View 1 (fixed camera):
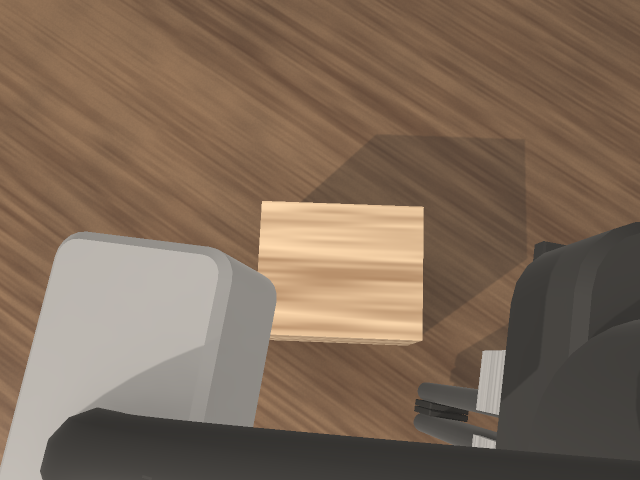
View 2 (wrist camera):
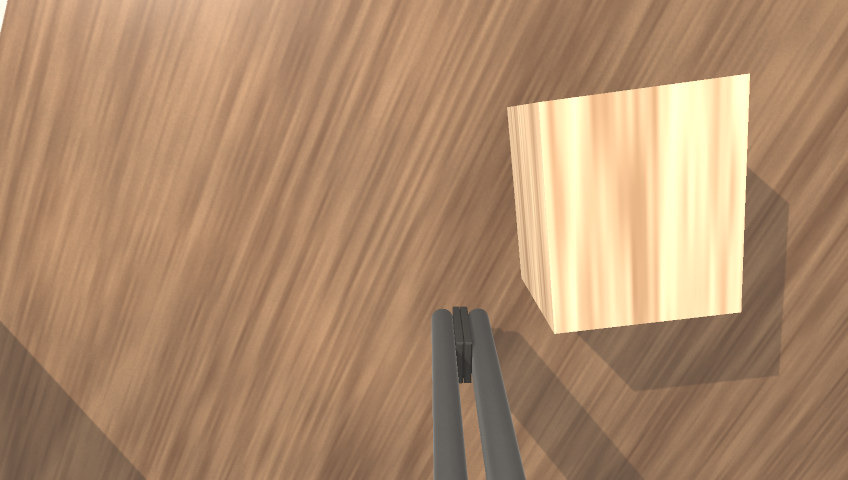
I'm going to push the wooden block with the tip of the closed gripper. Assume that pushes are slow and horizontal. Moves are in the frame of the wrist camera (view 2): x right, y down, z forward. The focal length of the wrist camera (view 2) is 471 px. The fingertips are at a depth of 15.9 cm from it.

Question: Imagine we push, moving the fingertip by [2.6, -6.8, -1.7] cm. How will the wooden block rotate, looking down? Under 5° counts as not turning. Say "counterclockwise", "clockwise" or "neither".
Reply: clockwise

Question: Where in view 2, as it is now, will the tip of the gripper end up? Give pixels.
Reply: [551, 110]

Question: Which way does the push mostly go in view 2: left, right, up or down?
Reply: up
